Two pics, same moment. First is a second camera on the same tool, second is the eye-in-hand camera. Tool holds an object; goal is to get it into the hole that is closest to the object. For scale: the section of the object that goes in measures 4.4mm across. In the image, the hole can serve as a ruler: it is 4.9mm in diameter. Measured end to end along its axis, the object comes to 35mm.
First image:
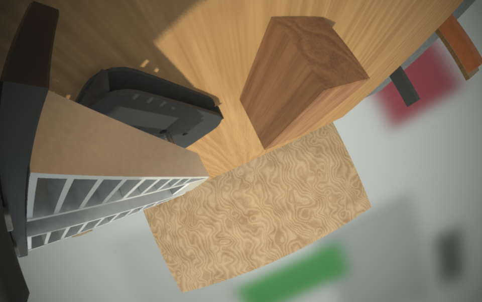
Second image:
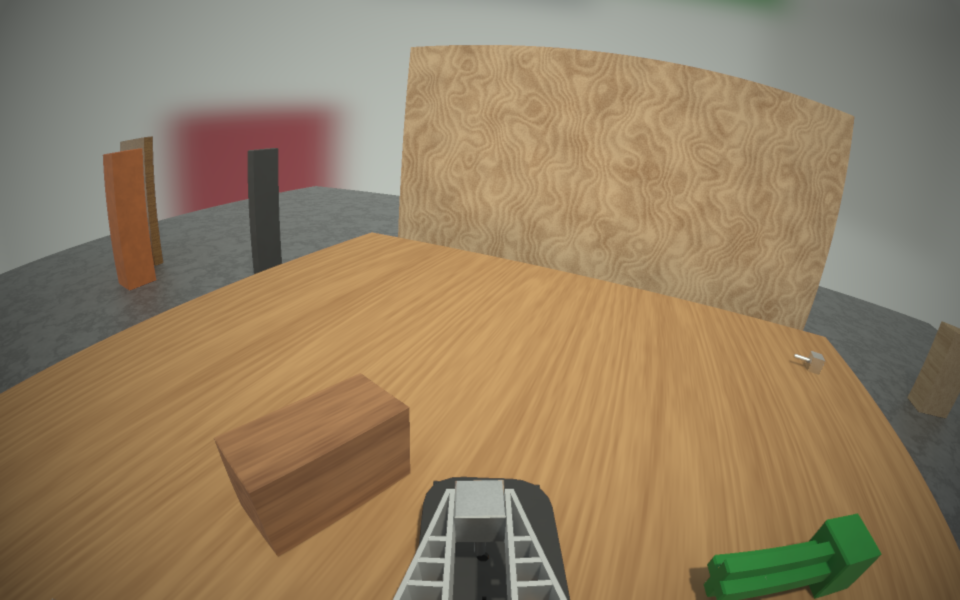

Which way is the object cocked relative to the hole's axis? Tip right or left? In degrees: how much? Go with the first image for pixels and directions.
4.3° left
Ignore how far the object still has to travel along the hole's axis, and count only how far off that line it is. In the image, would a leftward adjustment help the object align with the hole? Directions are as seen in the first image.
Yes
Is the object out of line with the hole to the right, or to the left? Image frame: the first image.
right
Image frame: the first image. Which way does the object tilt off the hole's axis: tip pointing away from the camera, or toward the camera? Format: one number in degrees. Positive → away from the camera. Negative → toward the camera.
3.2
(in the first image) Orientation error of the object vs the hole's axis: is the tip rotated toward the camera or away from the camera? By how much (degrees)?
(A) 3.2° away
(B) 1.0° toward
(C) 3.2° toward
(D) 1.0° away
A
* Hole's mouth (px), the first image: [163, 131]
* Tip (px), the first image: [166, 133]
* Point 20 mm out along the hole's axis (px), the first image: [174, 162]
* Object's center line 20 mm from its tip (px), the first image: [180, 163]
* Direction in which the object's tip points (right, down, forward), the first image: [-0.49, -0.85, 0.21]
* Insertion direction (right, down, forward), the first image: [-0.41, -0.89, 0.19]
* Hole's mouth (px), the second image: [482, 556]
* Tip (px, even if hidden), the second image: [479, 551]
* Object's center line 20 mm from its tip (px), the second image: [479, 522]
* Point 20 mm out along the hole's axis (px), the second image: [488, 528]
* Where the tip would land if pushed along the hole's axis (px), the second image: [479, 554]
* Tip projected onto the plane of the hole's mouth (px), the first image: [165, 130]
